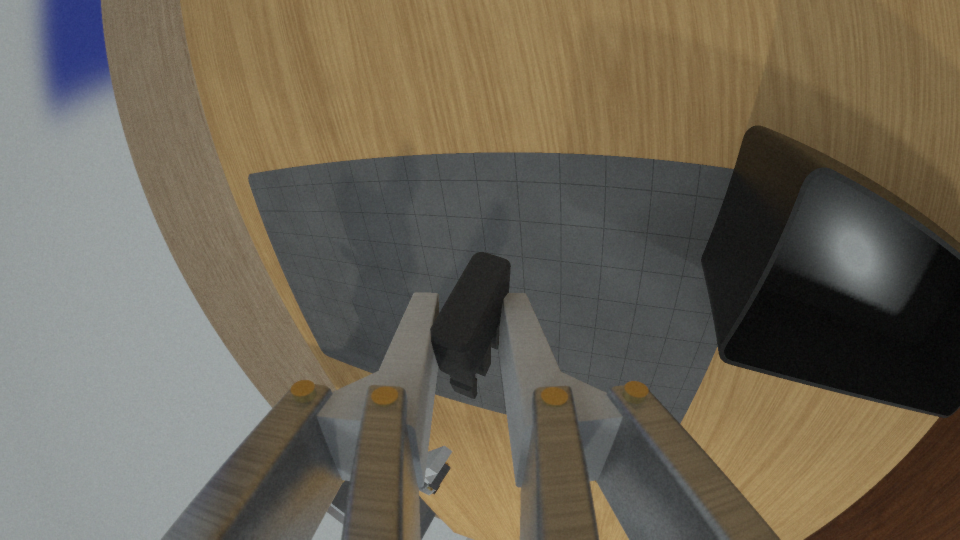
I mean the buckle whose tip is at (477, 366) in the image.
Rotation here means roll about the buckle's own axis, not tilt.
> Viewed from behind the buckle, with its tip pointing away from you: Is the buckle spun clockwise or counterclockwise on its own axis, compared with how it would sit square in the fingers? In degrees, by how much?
clockwise, 24.1°
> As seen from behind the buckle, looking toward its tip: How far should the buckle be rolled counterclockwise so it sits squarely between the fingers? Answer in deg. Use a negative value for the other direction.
24.1
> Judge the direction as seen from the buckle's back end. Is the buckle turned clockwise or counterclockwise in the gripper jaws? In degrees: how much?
clockwise, 24.1°
